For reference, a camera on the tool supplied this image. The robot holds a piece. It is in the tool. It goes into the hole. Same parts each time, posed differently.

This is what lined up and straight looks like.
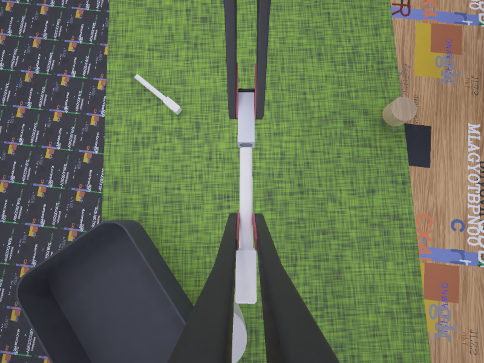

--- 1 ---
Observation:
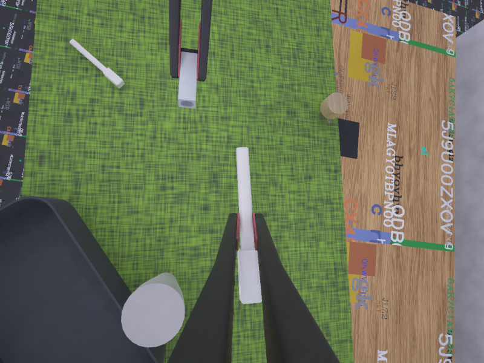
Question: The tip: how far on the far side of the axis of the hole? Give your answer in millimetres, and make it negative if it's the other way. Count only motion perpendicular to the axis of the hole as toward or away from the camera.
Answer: 3.6

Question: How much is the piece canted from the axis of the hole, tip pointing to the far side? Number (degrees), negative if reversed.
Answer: 0.0

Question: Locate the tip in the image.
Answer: (242, 149)

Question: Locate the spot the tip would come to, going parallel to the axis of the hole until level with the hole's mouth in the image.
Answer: (241, 109)

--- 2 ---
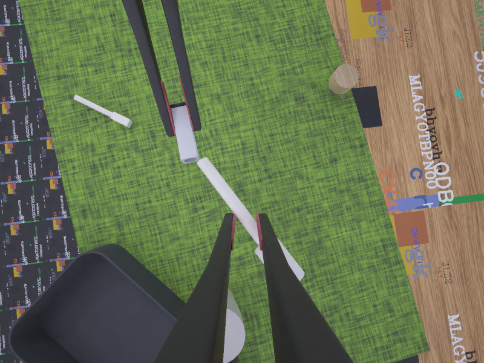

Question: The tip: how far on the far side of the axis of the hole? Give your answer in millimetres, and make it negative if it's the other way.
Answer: -8.0

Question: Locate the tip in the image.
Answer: (201, 160)

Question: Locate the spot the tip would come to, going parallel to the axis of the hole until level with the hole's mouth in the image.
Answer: (200, 153)

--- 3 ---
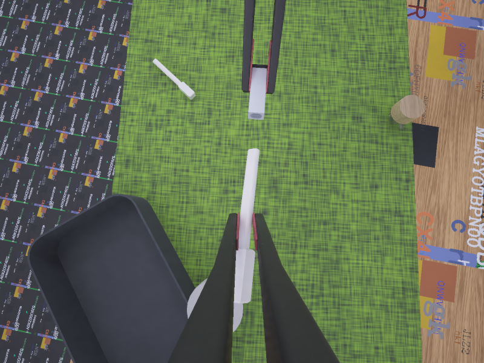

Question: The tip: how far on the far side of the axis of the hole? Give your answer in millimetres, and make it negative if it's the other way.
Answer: -2.2

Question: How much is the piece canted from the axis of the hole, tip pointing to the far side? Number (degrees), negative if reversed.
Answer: 2.2

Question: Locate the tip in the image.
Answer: (253, 150)

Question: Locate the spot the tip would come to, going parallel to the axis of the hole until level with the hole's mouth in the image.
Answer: (256, 114)

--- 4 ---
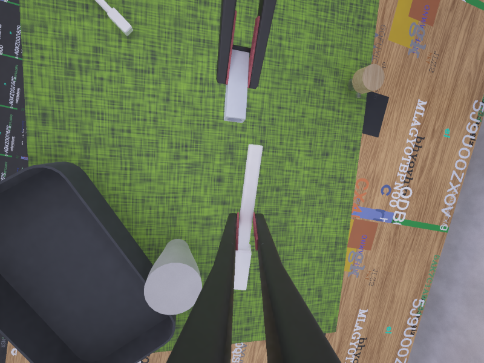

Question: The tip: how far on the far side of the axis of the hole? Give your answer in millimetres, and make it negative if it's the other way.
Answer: -3.1

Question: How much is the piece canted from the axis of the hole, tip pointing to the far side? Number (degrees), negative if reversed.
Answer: -18.3

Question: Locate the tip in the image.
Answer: (255, 145)

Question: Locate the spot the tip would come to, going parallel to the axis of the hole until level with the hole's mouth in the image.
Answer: (257, 119)

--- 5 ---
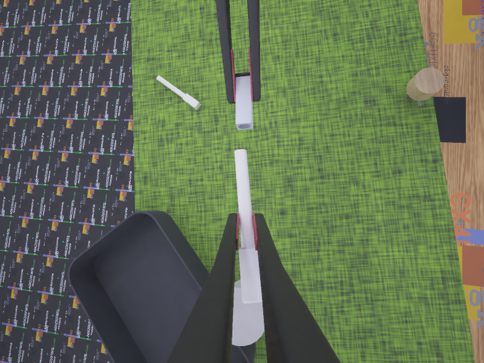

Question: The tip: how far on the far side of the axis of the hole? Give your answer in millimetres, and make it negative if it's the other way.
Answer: -1.0

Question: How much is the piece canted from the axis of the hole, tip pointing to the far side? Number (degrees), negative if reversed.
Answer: 5.4

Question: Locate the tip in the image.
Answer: (240, 151)

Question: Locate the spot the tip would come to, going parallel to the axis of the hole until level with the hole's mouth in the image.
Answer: (240, 125)

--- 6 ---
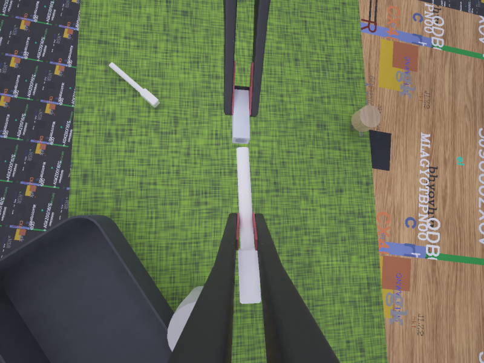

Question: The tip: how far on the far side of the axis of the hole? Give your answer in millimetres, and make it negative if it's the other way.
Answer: -4.8

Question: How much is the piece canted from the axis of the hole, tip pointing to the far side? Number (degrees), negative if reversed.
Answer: -0.4

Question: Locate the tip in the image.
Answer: (242, 148)

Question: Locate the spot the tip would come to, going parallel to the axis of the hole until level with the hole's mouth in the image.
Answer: (242, 137)

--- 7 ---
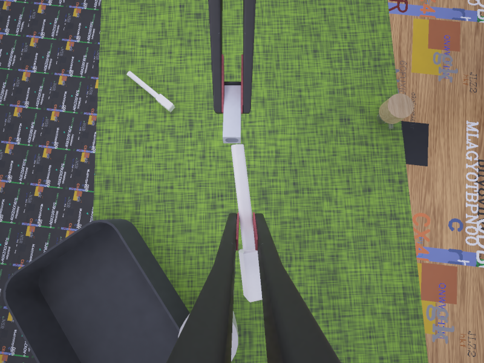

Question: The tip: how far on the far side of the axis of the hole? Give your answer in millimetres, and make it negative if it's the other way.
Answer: -1.7

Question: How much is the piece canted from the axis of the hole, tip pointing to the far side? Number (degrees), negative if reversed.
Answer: -11.6

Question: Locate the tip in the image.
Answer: (237, 145)

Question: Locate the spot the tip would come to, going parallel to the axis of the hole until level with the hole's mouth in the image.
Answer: (237, 139)
